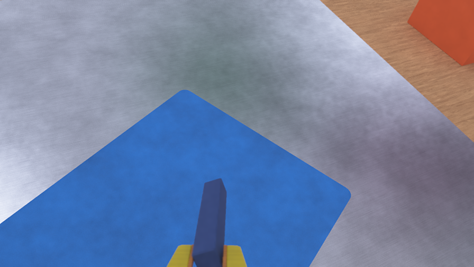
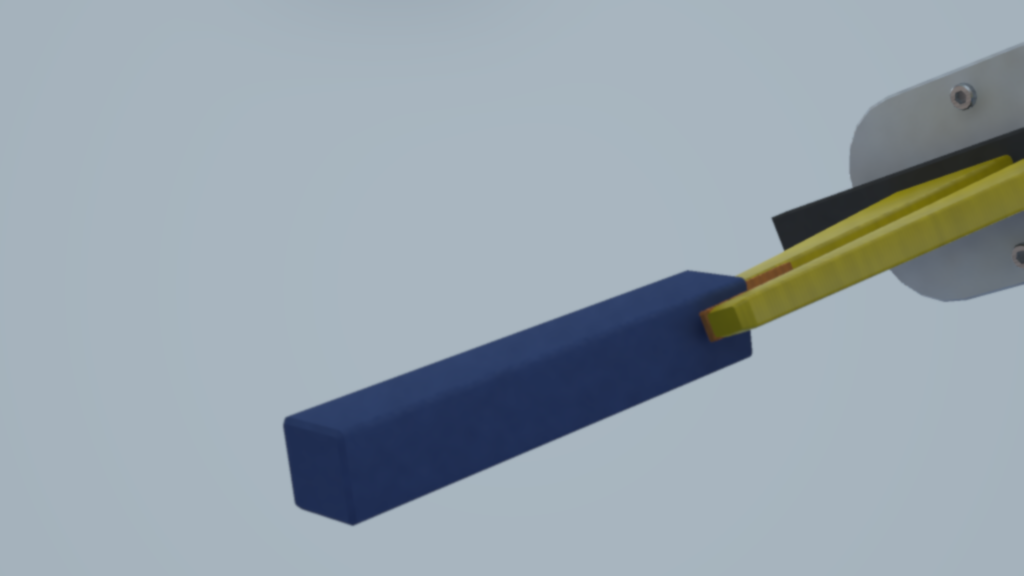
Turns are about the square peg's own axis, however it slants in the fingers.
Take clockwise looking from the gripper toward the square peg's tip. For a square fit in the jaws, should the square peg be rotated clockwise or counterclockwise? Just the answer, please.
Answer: clockwise

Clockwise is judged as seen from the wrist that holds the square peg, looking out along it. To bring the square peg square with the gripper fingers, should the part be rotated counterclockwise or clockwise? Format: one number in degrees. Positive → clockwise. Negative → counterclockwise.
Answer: 19

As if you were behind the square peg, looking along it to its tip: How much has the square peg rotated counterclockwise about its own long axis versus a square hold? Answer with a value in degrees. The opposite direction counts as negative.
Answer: 19

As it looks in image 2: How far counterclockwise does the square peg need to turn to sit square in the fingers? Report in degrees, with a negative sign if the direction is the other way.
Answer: 19
